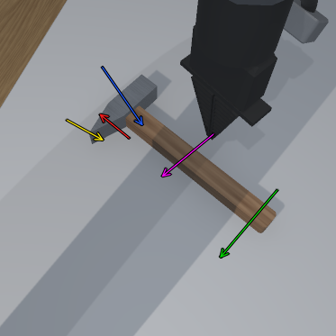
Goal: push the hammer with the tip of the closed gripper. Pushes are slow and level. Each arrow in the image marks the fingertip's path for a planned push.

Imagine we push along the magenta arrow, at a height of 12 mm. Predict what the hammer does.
It slides, and turns clockwise by about 30° (seen from above).
